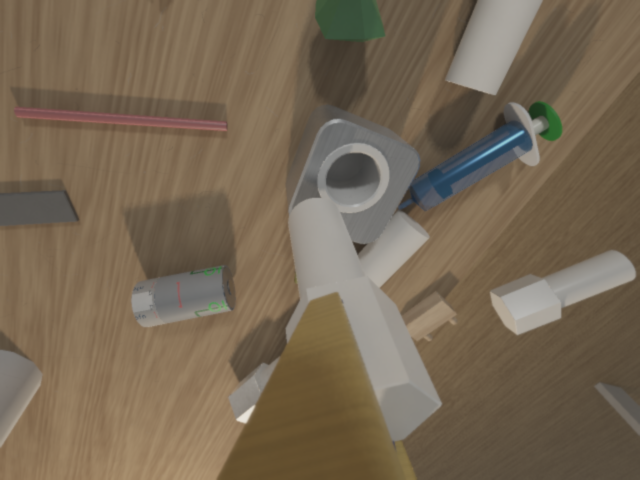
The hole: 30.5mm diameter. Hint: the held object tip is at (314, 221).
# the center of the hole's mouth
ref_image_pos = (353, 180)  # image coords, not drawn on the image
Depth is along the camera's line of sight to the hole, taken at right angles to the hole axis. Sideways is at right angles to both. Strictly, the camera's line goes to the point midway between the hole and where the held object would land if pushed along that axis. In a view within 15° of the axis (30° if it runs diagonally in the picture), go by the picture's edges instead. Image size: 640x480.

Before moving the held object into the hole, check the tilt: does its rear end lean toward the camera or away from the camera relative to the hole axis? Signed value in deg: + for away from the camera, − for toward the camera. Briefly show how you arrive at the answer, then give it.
If it were straight, the held object would be seen about 30° from end-on
It's seen about 35° from end-on
Its rear end leans 35 - 30 = 5° away from the camera, so its leading end points toward the camera
So: 5
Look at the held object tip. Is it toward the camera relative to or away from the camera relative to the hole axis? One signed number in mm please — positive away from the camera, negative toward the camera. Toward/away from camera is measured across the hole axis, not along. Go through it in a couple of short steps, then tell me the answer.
Leading end at (314, 221), hole at (353, 180)
Gap along the axis ≈ 12.8 mm
Pushed straight in, it lands at (312, 210)
Its miss has a component of 11.5 px away from the camera
Scale that way ≈ 1.62 px/mm
Offset = 11.5 / 1.62 = 7.1 mm
So: 7.1
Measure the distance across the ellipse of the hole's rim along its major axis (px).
57 px
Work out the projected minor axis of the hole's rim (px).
50 px
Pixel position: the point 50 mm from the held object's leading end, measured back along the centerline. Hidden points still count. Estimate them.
(333, 288)
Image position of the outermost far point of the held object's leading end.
(323, 240)
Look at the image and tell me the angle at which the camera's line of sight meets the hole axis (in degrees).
26°
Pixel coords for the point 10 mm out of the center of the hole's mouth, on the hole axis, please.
(358, 188)
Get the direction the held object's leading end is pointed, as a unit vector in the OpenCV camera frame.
[-0.17, -0.60, 0.78]
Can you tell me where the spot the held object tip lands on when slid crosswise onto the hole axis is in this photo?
(359, 190)
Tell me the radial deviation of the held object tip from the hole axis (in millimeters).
28.3 mm
